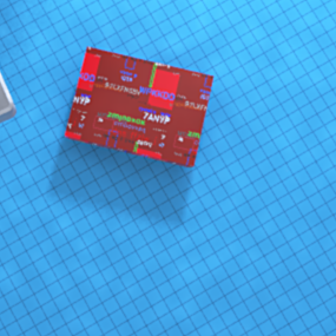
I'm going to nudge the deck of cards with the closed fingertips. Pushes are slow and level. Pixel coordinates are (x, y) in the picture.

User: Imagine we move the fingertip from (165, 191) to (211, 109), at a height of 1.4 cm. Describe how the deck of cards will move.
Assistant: It slides, and turns counterclockwise by about 40° (seen from above).
